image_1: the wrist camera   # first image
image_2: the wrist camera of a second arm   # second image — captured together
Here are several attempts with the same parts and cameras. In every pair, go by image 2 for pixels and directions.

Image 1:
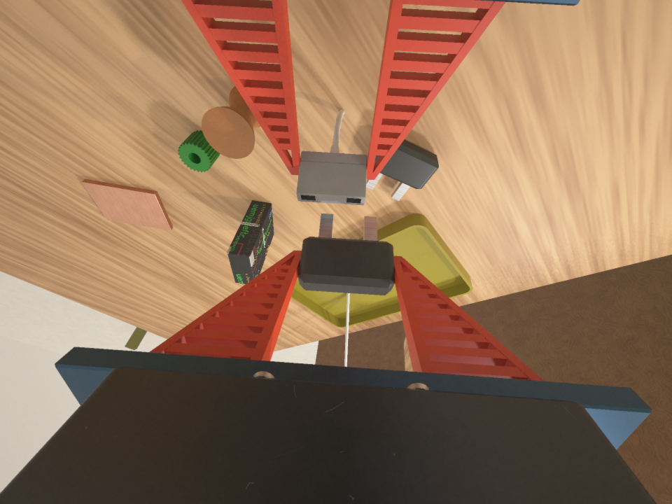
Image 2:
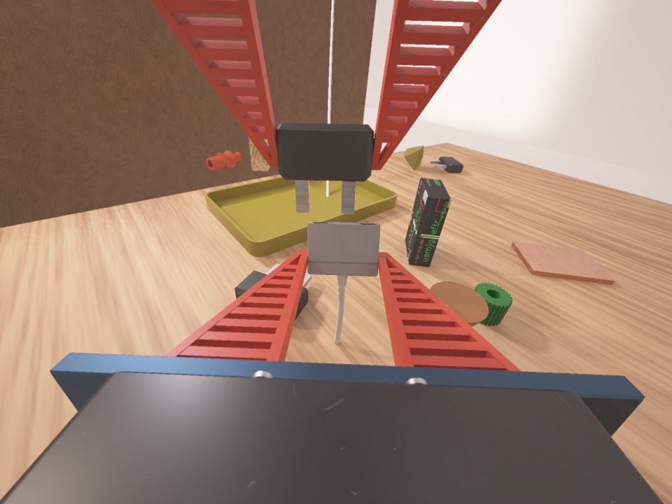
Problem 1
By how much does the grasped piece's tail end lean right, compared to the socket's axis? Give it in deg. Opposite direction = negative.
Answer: -1
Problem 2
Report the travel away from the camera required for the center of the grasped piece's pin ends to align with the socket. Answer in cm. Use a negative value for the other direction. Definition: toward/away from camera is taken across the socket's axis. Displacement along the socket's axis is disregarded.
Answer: -1.03
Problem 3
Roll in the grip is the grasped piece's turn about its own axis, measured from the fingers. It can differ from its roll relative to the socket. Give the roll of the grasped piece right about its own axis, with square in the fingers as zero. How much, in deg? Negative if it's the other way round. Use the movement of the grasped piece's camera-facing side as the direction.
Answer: -2
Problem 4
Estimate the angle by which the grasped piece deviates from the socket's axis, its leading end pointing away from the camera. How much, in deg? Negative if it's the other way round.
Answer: 13
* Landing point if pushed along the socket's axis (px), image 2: [325, 220]

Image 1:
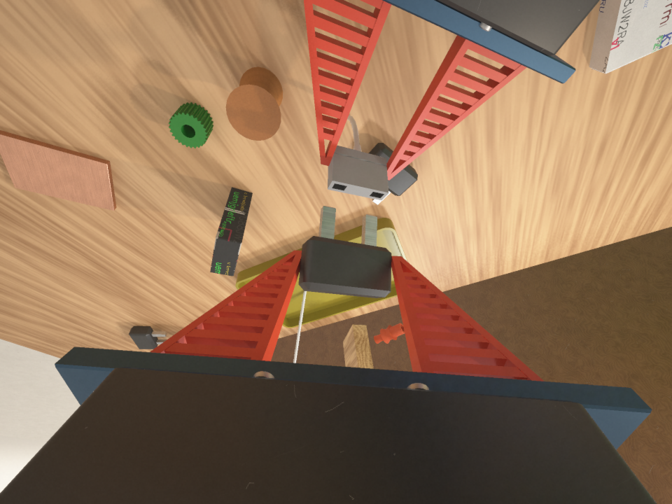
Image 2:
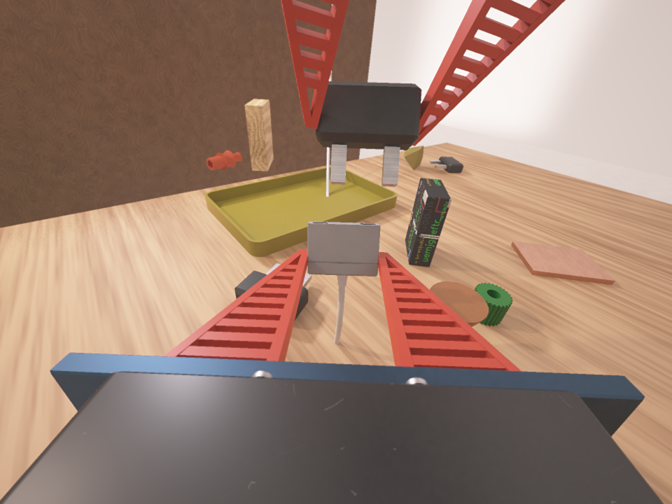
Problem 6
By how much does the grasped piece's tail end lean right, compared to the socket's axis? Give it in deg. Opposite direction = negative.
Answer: 1
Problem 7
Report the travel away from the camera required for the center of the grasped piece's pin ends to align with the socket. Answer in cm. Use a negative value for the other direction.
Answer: 0.56
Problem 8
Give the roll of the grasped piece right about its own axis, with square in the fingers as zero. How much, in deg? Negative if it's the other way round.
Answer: -22
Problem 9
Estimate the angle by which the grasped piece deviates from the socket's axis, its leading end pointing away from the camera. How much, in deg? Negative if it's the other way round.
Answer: -7
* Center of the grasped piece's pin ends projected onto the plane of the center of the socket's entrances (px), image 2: [361, 225]

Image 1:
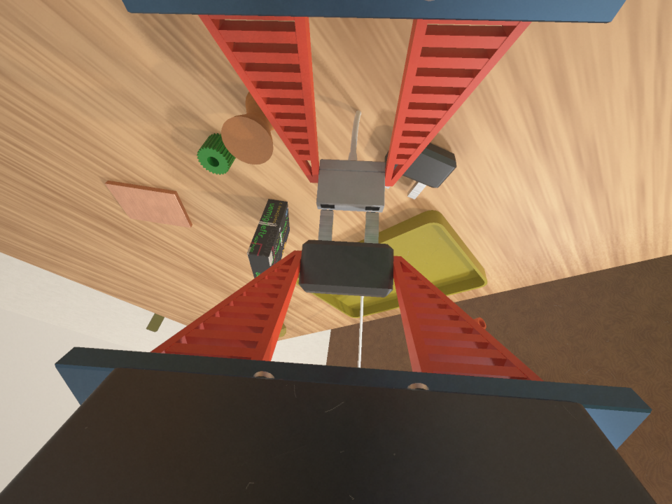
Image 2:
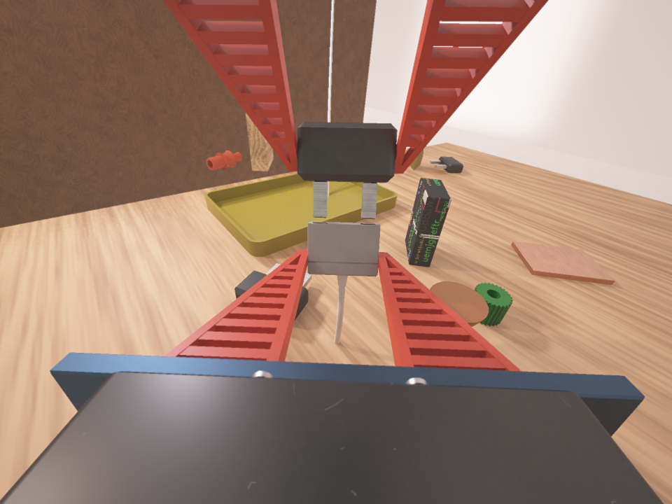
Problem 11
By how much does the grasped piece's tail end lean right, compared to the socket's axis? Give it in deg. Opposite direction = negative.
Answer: 0
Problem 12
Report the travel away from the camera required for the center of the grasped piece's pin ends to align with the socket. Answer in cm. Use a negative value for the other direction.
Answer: 0.00
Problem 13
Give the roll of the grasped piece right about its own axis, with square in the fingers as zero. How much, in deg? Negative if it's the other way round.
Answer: 0
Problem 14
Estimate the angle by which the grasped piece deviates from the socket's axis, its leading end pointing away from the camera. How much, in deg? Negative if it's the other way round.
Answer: 0
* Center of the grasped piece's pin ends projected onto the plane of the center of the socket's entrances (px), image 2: [344, 223]

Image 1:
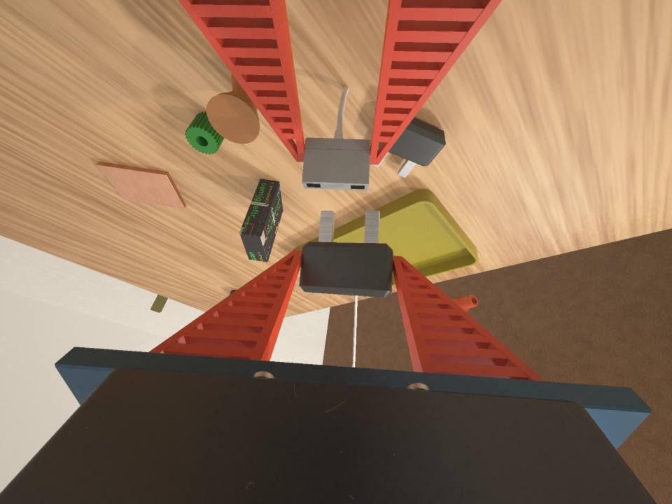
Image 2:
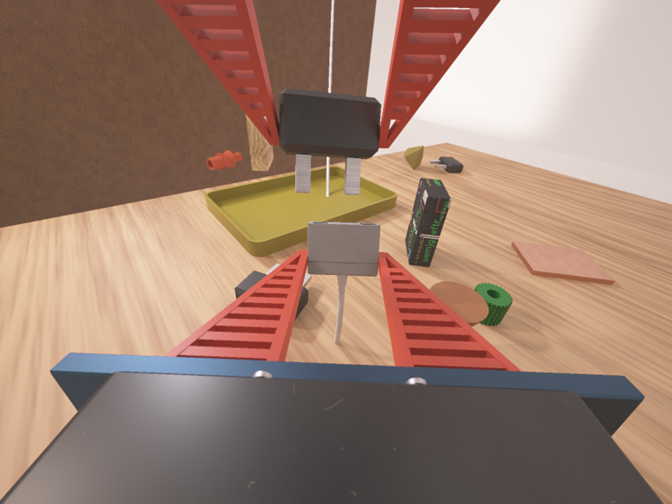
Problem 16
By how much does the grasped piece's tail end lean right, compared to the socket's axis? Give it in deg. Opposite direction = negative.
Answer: 1
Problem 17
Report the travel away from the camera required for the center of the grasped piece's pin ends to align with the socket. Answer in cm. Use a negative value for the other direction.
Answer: 0.11
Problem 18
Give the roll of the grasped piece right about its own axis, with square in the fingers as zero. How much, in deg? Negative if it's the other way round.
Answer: 12
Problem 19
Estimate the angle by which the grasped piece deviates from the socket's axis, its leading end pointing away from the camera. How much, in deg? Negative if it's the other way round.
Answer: 0
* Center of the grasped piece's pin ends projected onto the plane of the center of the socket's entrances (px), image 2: [326, 223]

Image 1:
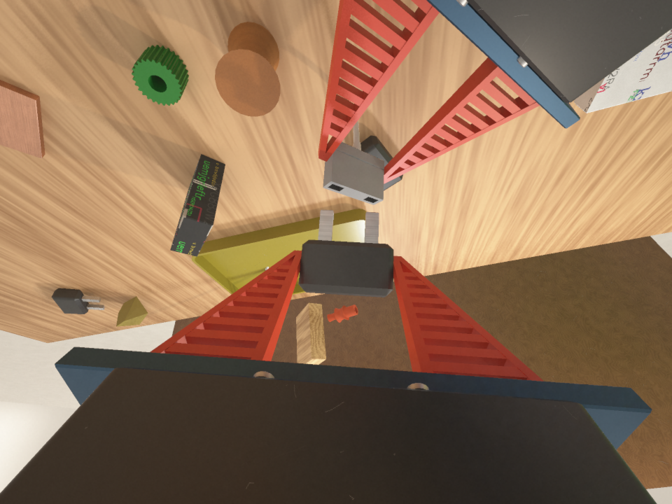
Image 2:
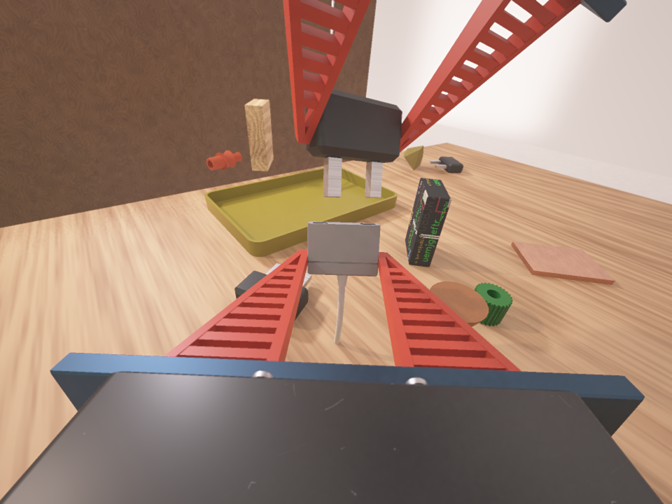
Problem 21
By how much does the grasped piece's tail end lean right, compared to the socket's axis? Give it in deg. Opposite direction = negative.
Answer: 0
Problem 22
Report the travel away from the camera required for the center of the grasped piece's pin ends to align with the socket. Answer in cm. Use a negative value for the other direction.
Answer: 0.25
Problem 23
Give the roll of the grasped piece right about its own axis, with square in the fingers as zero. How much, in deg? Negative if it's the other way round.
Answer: 0
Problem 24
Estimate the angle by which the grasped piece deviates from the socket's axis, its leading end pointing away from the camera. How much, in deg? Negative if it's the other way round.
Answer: 0
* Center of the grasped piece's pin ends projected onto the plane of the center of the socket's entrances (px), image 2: [352, 224]
